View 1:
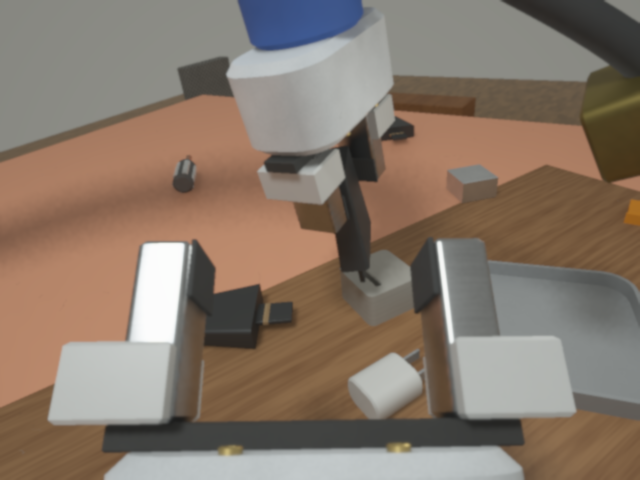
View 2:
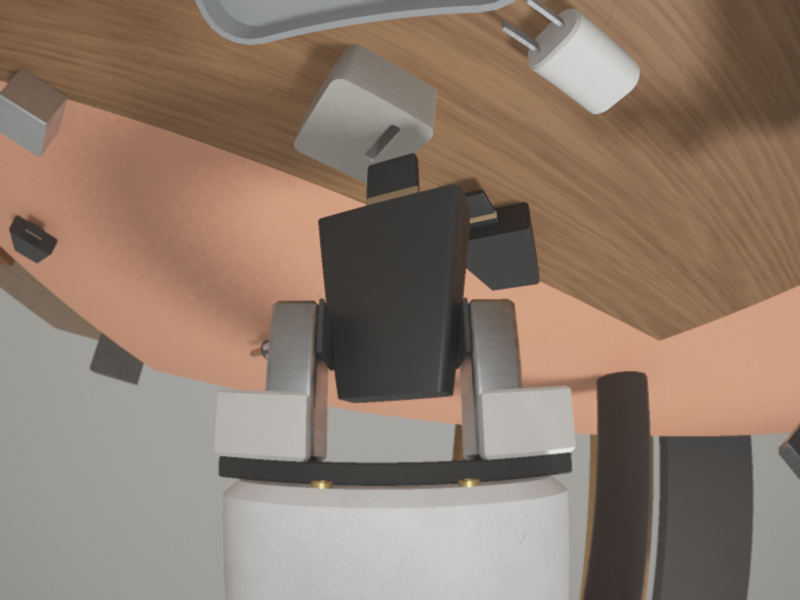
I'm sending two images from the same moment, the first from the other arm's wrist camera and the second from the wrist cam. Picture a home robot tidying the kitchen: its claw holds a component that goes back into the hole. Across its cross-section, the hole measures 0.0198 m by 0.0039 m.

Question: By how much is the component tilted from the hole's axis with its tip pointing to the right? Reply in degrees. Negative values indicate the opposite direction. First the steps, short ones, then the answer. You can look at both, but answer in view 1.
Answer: Tip at [363, 273]
50 mm back along its center line: [348, 210]
If it were straight, that would be at [359, 205]
The difference has a component of 10.7 px to the left
At about 1.67 px/mm, that's 10.7 / 1.67 = 6.4 mm
Its back end leans asin(6.4 / 50) = 7° that way, so its tip points to the right
Final answer: 7

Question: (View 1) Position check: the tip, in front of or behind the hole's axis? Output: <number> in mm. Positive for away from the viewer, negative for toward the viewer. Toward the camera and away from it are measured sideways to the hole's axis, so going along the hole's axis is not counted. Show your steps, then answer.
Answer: View 1: tip at [363, 273], hole at [370, 277]
View 2: tip at [392, 161], hole at [382, 143]
Let g be the gap along the axis, d the offset away from view 1's camera, and s the offset to the right in view 1
s ≈ -4.7 mm
In view 1 it looks 3.2 mm out along the axis: 0.8 g + 0.6 d + 0.01 s = 3.2
In view 2 it looks 5.1 mm across the axis (right is positive): -0.8 d - 0.6 s = 5.1
Solving: g = 6.2 mm, d = -2.8 mm
Final answer: -2.8

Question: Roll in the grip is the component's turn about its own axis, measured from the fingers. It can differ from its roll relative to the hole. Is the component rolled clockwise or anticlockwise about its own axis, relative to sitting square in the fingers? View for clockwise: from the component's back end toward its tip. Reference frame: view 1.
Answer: Anticlockwise

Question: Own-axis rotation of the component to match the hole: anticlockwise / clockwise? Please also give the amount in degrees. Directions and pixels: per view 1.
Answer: Anticlockwise, 35 degrees

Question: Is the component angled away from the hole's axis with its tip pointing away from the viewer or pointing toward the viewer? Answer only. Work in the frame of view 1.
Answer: Away

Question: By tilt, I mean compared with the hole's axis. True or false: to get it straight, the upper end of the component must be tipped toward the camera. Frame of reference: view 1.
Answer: False
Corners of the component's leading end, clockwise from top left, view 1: [361, 264], [366, 263], [365, 282], [360, 282]
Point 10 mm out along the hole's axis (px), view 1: [370, 265]
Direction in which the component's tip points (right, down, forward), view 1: [0.23, 0.79, 0.57]
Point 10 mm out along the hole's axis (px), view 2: [378, 162]
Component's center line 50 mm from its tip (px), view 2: [393, 286]
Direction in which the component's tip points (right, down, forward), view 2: [-0.01, -0.93, 0.37]
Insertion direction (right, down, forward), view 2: [0.12, -0.89, 0.44]
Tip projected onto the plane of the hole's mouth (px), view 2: [394, 150]
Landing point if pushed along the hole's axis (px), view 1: [363, 280]
